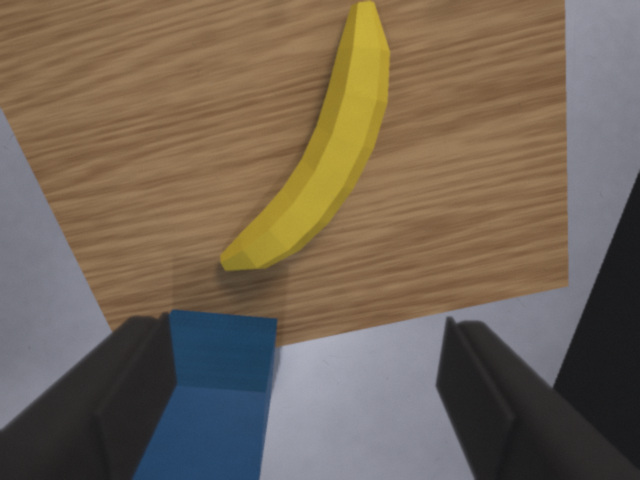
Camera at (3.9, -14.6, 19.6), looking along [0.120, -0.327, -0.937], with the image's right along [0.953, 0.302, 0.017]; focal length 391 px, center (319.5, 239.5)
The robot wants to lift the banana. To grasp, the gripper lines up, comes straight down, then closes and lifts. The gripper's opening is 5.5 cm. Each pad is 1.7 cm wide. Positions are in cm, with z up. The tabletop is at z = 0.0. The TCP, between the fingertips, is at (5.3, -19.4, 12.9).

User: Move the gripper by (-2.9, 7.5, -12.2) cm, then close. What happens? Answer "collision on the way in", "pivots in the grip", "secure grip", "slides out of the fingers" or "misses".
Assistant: collision on the way in
